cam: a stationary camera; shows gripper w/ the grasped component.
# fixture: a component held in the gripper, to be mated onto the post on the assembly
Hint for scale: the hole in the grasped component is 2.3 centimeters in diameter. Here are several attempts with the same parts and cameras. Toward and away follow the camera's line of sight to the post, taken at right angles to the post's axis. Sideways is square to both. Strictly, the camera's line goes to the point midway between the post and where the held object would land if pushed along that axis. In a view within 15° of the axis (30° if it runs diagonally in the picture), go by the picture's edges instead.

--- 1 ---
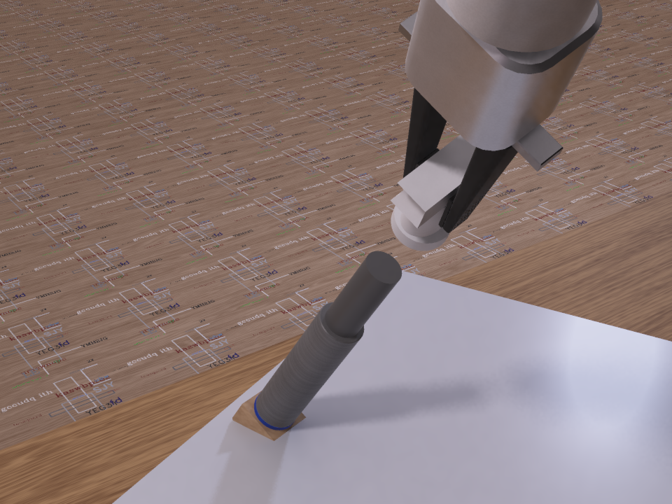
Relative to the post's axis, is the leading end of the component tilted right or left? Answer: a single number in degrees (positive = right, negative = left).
6

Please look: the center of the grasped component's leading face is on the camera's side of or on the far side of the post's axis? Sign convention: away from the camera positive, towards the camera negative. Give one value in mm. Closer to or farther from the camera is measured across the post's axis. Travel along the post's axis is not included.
6.5
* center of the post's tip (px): (384, 267)
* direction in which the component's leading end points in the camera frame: [-0.13, 0.40, 0.91]

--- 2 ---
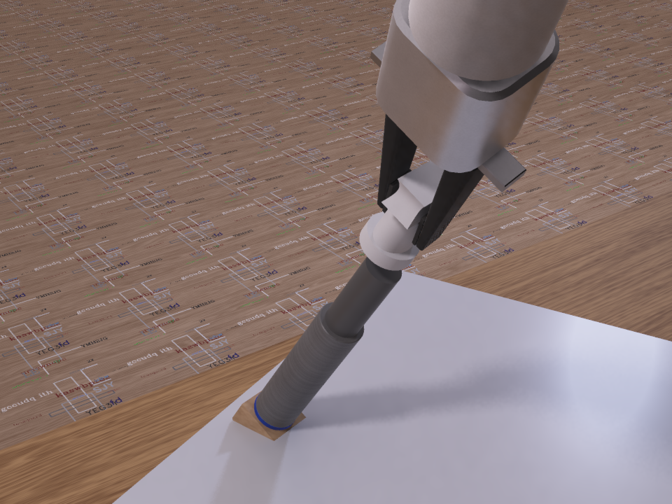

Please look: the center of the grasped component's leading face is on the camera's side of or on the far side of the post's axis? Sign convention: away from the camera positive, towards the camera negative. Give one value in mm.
2.1
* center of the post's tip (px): (384, 267)
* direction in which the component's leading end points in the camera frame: [-0.40, 0.58, 0.71]

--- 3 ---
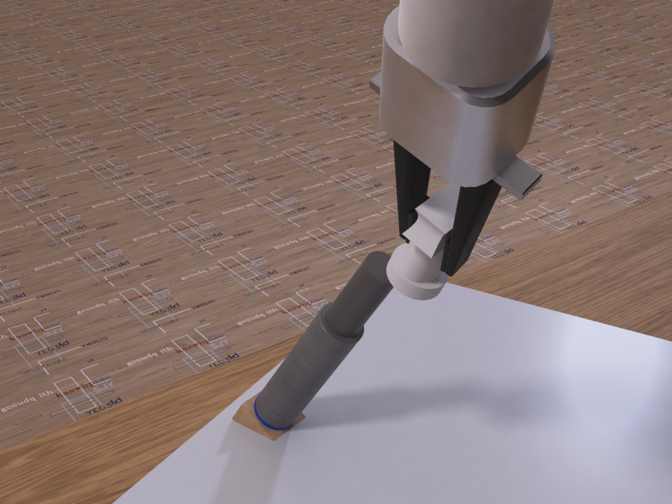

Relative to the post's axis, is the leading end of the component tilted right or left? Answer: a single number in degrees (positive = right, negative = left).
7

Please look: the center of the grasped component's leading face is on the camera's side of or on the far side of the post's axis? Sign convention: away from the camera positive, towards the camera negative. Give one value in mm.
-5.0
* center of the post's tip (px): (384, 267)
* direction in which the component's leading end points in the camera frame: [-0.29, 0.64, 0.71]

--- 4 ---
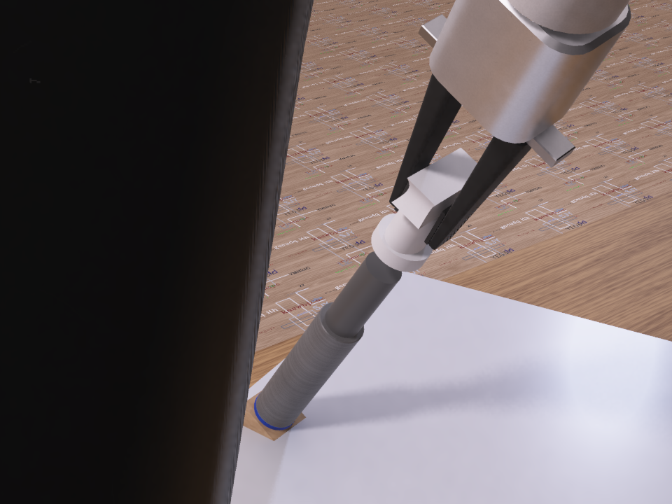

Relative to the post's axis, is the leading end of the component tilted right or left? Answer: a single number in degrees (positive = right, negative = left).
2

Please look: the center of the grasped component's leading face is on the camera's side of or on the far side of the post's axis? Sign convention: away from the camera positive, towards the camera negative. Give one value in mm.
-0.1
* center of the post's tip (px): (384, 267)
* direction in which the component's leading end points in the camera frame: [-0.37, 0.60, 0.71]

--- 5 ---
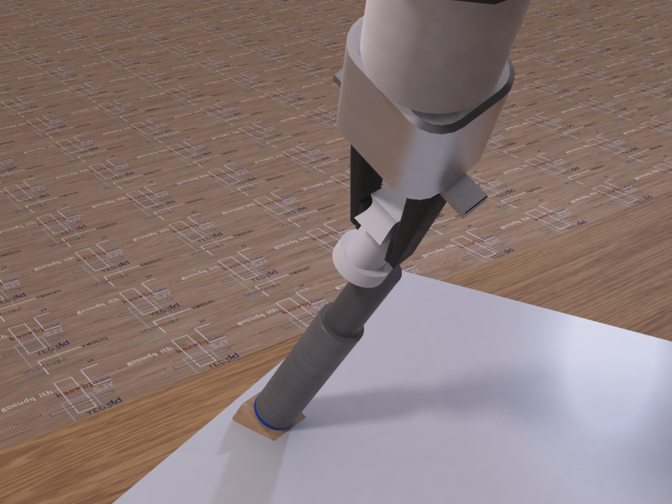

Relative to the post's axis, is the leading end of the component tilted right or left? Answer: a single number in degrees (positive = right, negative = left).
0

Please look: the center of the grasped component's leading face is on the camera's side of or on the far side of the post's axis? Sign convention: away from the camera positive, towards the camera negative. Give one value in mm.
-12.3
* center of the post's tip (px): (384, 267)
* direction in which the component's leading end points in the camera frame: [-0.42, 0.60, 0.68]
